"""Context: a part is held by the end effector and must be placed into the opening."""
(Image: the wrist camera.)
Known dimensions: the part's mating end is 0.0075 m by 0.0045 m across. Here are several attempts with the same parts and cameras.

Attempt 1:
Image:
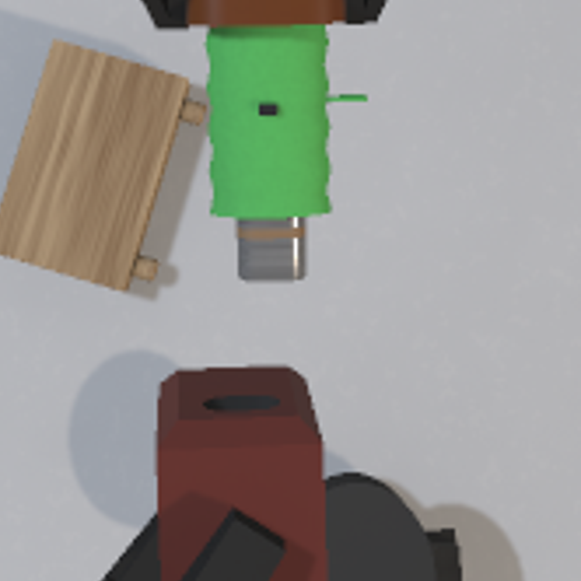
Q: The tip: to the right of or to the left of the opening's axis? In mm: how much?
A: Right, 4 mm
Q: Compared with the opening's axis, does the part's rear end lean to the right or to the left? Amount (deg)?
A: 0°
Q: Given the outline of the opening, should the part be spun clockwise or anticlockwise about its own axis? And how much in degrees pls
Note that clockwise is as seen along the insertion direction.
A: Anticlockwise, 3°
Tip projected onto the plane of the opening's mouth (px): (276, 401)
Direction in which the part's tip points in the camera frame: [0.03, 0.99, 0.14]

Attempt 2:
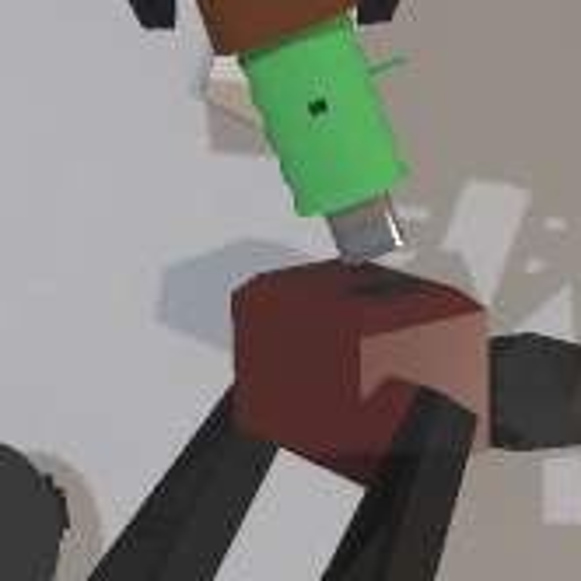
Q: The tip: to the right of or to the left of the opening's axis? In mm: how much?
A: Left, 1 mm
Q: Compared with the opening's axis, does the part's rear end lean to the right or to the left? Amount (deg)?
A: Left, 18°
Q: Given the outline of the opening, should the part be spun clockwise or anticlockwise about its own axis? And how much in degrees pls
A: Anticlockwise, 34°
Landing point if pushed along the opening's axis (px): (374, 284)
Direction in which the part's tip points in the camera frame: [0.36, 0.90, 0.27]

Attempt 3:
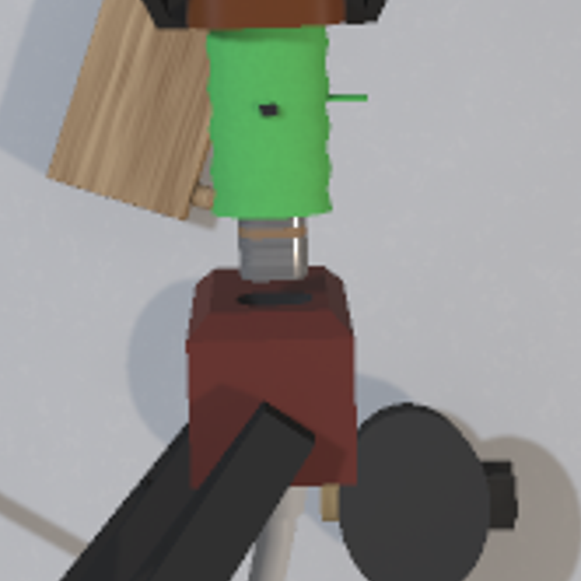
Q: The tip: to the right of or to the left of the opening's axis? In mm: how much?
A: 0 mm
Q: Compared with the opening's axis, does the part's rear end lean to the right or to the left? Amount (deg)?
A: 0°
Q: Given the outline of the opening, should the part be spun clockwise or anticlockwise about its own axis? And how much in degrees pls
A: 0°
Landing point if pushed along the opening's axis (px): (274, 298)
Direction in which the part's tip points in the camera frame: [0.03, 0.99, 0.17]

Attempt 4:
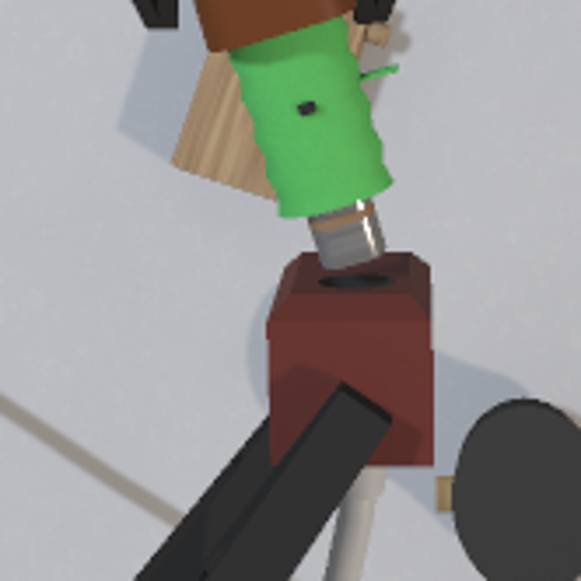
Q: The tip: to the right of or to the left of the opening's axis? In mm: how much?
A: 0 mm
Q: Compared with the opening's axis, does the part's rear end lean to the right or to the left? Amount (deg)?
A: Left, 15°
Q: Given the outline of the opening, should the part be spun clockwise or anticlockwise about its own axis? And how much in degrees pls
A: Clockwise, 5°
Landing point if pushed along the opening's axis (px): (355, 281)
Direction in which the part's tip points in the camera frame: [0.30, 0.92, 0.26]

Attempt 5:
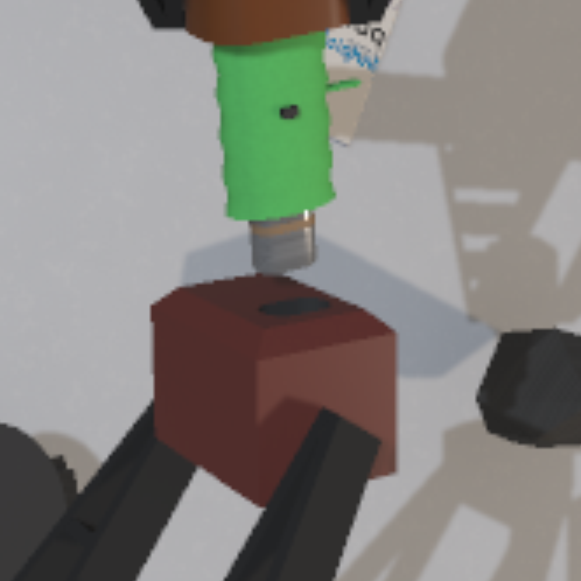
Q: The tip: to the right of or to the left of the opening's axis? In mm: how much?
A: Left, 1 mm
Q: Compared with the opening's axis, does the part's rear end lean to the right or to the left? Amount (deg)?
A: Left, 3°
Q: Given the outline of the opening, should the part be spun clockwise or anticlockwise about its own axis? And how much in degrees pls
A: Anticlockwise, 5°
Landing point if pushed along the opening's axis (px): (285, 297)
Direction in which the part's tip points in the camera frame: [0.07, 0.94, 0.32]

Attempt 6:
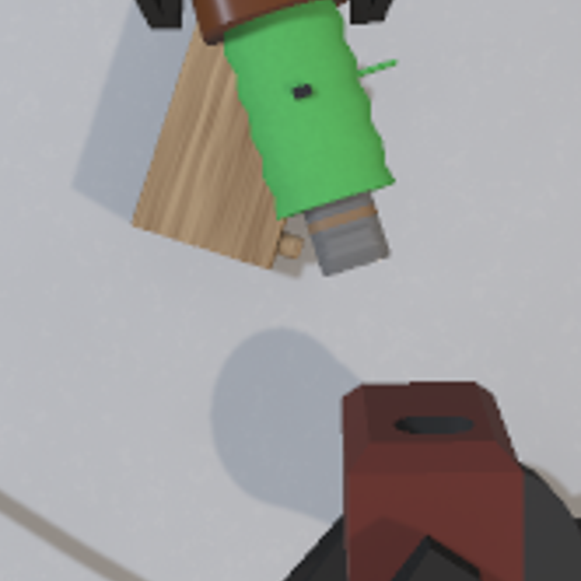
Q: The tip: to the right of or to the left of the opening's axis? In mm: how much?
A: Left, 8 mm
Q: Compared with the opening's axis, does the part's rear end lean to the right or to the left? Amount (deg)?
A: Left, 17°
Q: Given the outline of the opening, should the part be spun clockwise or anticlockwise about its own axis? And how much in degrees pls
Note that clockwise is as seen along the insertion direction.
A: Clockwise, 1°
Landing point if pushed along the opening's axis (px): (360, 427)
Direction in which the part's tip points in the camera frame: [0.30, 0.95, -0.10]
